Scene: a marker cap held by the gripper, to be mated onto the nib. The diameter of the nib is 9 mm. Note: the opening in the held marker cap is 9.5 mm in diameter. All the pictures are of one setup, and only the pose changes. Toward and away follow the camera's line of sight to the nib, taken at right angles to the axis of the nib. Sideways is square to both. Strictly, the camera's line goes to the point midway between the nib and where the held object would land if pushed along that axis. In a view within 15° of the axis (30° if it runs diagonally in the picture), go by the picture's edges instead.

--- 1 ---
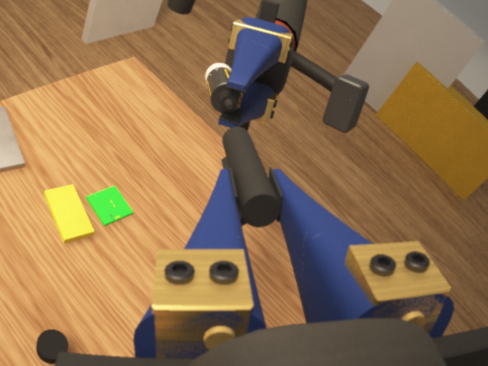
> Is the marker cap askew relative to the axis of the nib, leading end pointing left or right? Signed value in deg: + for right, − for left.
-1.2
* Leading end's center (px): [236, 139]

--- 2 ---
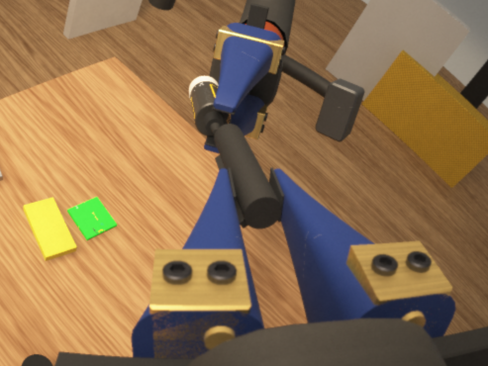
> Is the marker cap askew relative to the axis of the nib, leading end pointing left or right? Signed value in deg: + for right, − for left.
-2.8
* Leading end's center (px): [228, 136]

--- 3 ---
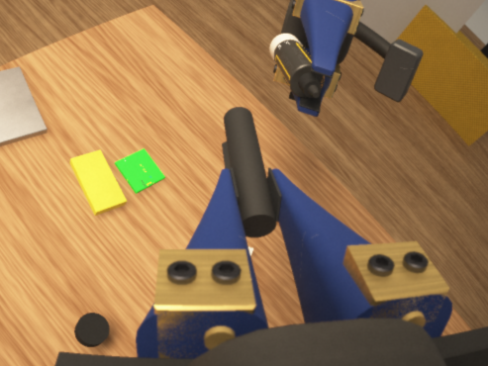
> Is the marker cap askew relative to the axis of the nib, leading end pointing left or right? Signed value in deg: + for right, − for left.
3.7
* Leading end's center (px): [237, 118]

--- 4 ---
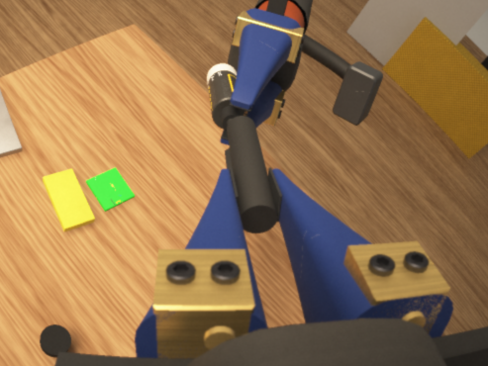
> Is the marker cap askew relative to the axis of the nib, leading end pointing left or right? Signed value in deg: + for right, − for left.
0.9
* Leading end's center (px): [241, 128]

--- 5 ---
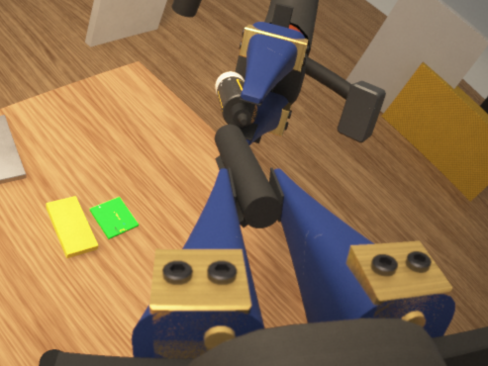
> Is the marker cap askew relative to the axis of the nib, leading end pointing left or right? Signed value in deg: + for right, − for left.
-4.9
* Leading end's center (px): [228, 137]

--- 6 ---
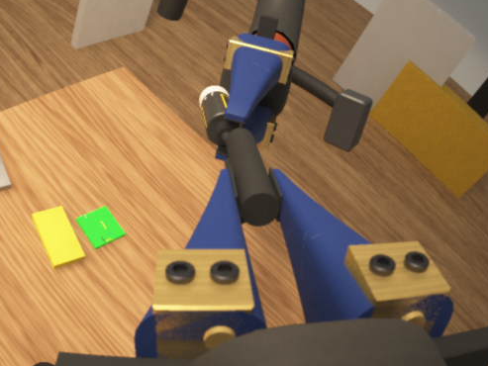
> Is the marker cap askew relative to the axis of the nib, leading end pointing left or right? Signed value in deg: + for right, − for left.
1.7
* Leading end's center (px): [239, 141]

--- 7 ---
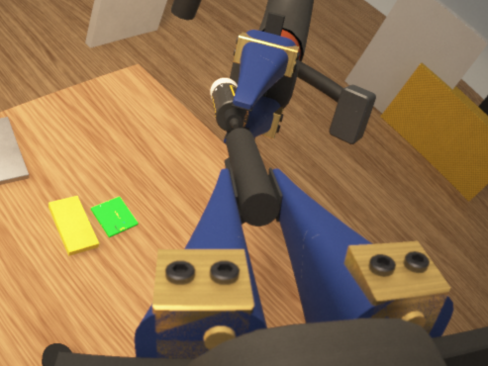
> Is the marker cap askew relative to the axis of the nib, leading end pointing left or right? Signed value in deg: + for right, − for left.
0.0
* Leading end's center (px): [239, 141]

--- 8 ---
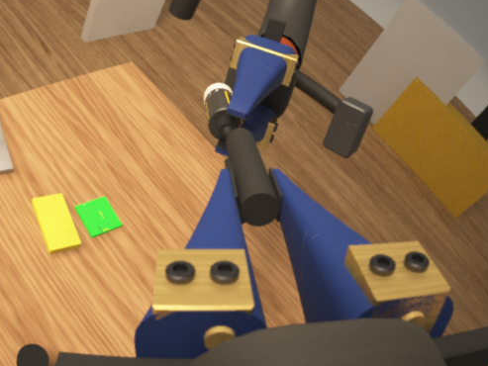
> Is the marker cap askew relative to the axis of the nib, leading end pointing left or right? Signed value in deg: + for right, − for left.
0.0
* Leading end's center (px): [239, 141]
